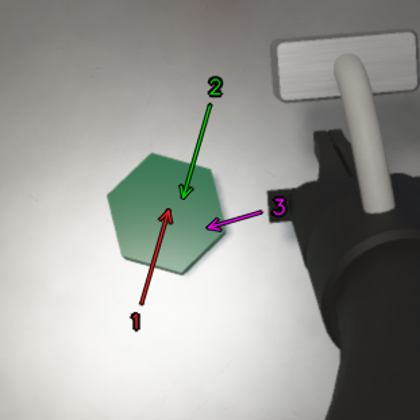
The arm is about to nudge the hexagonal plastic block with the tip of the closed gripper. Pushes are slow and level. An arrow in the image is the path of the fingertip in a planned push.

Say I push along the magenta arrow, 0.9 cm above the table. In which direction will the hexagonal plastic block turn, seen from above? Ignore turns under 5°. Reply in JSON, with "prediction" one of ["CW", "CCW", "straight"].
{"prediction": "CW"}
